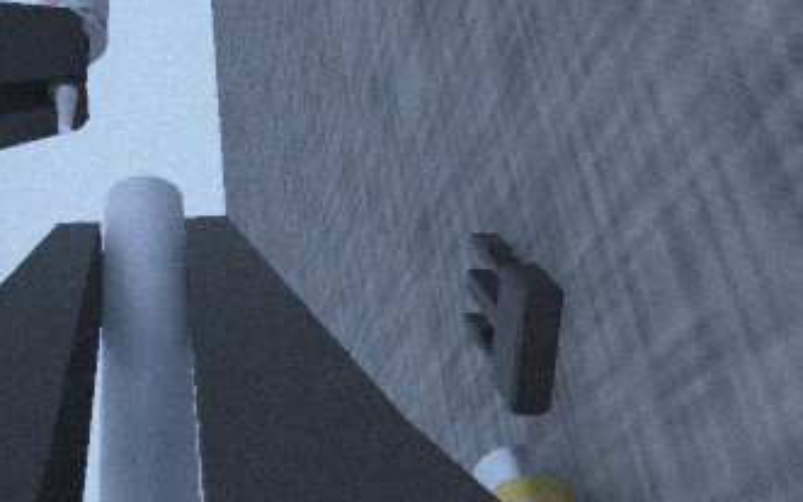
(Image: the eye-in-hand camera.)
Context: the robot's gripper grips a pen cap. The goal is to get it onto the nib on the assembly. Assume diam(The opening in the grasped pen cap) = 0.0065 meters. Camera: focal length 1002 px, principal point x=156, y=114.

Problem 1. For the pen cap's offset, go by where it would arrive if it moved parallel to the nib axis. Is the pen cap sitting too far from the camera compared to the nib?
No

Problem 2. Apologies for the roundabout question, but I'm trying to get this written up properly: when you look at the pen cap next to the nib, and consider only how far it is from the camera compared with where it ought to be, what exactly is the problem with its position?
It's too close to the camera

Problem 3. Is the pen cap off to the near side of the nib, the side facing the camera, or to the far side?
near

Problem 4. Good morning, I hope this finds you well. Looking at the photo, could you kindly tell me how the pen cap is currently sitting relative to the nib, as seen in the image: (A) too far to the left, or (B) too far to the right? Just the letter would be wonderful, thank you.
B
